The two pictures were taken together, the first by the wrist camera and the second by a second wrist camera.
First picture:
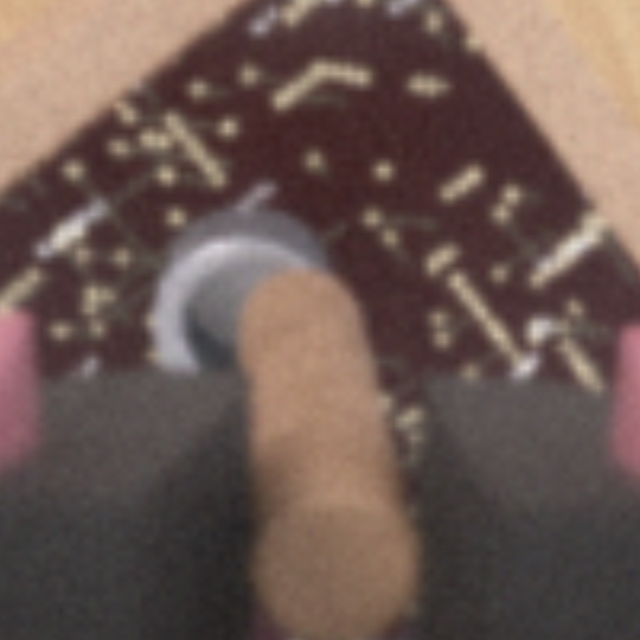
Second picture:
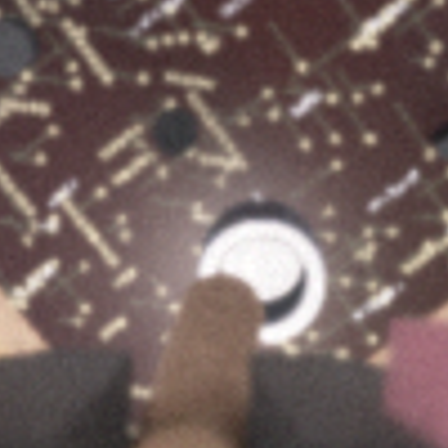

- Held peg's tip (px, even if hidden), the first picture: [300, 325]
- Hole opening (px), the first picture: [245, 330]
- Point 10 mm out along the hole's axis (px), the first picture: [242, 366]
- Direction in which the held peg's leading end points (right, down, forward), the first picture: [-0.15, -0.37, 0.92]
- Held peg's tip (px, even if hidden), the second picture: [222, 311]
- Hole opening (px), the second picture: [261, 283]
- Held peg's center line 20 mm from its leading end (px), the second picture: [210, 363]
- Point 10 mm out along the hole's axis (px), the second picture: [262, 305]
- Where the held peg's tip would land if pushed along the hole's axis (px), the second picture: [223, 299]
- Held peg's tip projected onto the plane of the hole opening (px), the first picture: [300, 306]
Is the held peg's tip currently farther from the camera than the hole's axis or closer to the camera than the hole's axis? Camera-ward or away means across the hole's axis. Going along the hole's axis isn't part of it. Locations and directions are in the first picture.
Closer
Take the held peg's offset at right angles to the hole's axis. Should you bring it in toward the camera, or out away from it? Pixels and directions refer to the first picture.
Out away from it
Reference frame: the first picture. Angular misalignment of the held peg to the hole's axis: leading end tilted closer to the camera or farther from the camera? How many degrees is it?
0.1 deg closer
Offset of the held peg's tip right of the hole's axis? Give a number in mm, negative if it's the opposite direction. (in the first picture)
4.5
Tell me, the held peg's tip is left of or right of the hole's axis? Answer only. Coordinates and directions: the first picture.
Right
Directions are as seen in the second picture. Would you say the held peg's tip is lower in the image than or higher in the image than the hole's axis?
Lower
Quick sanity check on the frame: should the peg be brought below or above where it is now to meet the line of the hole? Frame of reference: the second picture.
Above
